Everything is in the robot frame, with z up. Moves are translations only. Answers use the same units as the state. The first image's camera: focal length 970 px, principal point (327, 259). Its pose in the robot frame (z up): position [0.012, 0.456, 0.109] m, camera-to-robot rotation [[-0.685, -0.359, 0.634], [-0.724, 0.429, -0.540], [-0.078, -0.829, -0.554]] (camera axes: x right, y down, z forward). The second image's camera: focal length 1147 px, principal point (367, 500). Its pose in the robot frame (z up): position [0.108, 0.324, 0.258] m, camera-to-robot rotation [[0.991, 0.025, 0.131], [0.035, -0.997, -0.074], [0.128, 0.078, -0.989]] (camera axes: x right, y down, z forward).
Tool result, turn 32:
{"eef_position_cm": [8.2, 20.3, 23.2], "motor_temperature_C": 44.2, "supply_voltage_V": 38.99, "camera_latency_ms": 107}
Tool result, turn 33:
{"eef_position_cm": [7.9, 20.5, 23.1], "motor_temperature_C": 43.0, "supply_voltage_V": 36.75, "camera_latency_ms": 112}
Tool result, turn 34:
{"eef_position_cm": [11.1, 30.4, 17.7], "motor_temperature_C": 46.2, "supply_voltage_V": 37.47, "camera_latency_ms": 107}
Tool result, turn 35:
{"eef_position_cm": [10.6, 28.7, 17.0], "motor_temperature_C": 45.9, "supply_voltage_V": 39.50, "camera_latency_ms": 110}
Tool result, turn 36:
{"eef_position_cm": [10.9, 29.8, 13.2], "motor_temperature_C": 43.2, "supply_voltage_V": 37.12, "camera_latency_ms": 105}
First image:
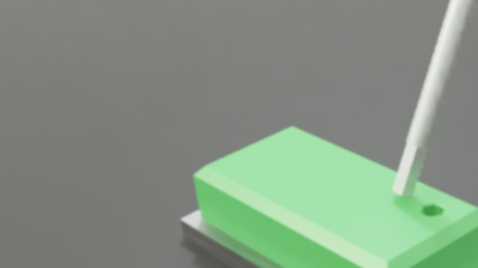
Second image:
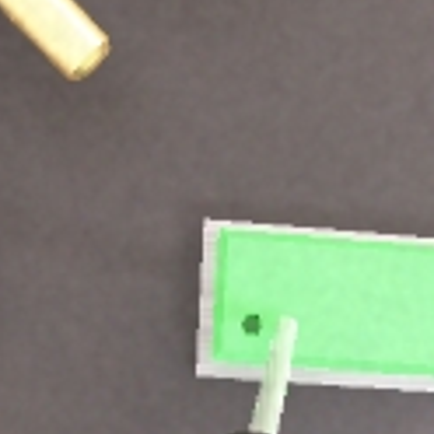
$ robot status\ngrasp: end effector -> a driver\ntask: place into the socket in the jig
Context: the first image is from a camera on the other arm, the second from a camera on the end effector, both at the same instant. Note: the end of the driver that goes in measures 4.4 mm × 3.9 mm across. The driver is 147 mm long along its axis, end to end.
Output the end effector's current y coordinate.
29.8
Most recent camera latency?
105 ms
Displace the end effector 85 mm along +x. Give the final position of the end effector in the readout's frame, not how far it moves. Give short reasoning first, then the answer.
Now at [10.9, 29.8, 13.2]
Move by [8.5, 0.0, 0.0]
x: 10.9 + 8.5 = 19.4
y: 29.8 + 0.0 = 29.8
z: 13.2 + 0.0 = 13.2
=> [19.4, 29.8, 13.2]
